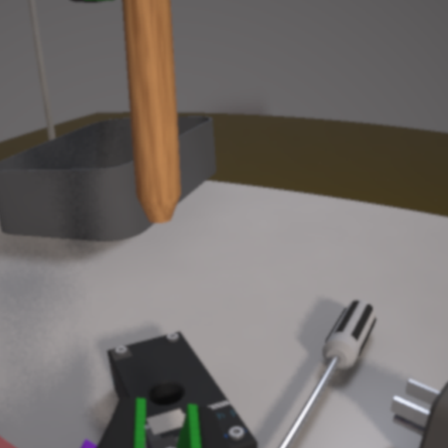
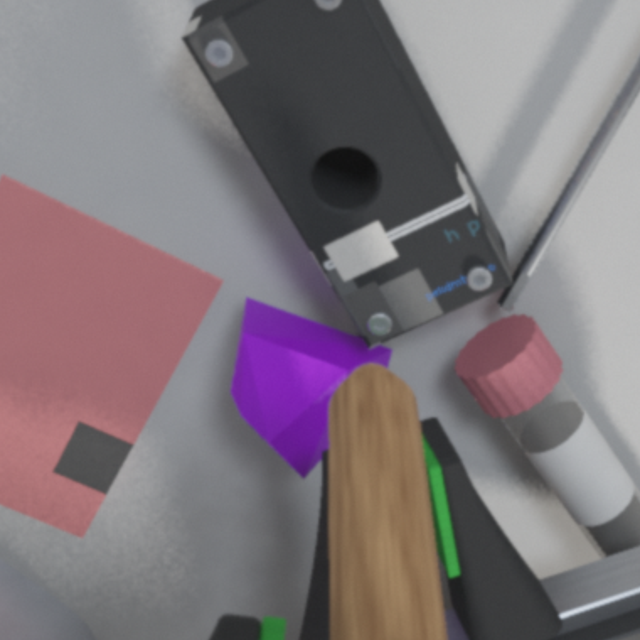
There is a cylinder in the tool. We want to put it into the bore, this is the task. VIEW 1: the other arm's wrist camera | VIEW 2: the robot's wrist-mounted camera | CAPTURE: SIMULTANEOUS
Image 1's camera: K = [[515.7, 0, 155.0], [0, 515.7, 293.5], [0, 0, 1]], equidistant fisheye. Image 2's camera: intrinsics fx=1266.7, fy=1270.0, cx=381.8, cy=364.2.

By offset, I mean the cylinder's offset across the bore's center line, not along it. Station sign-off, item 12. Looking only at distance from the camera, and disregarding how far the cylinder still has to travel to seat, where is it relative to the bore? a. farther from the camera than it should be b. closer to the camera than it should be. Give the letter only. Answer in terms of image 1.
b
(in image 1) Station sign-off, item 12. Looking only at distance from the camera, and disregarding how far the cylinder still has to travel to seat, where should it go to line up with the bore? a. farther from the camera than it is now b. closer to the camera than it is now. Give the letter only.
a
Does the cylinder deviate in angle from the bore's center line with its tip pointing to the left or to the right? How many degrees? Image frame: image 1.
2.7° left
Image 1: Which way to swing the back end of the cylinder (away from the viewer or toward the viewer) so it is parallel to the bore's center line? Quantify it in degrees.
1.3° toward
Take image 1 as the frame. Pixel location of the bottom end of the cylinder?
(160, 219)
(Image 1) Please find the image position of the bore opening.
(165, 392)
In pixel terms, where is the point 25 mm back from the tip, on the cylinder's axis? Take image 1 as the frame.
(155, 138)
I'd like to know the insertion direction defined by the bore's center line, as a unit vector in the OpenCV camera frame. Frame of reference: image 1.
[0.11, 0.87, 0.47]
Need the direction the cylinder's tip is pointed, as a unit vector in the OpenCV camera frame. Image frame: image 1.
[0.06, 0.89, 0.45]
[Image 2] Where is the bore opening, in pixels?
(344, 179)
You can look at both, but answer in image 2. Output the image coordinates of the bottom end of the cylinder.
(371, 383)
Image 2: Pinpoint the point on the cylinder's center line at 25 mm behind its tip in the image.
(377, 472)
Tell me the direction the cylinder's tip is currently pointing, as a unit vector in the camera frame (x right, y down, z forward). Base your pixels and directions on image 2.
[-0.04, -0.48, 0.87]
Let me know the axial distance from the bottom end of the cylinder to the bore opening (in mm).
71.3
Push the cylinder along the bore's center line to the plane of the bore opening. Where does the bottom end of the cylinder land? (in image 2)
(374, 199)
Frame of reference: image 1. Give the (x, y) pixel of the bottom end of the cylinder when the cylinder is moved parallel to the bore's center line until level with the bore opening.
(179, 400)
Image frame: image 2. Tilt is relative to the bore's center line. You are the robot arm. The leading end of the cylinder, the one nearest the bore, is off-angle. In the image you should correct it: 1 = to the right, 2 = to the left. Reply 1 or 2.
1
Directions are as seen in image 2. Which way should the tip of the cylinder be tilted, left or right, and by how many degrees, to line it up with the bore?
Right, 2.2 degrees
